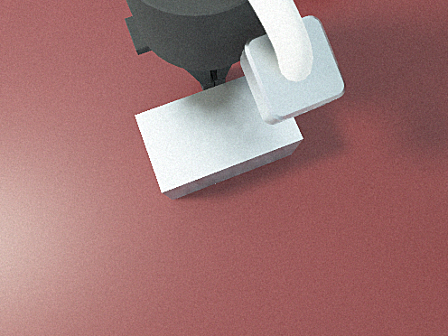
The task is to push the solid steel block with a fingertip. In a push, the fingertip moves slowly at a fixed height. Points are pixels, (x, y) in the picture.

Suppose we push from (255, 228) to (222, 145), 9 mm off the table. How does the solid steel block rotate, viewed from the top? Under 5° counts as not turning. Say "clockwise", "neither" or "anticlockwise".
neither
